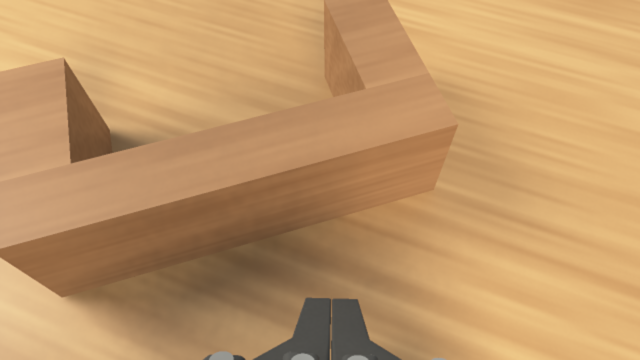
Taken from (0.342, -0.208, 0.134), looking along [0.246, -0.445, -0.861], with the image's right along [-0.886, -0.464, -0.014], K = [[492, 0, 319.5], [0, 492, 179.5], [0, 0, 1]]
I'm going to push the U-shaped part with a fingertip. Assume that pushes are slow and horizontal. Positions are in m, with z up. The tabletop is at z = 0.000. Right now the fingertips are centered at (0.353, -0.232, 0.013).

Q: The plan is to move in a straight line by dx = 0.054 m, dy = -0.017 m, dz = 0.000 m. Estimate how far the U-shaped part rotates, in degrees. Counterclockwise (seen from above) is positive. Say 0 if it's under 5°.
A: -19
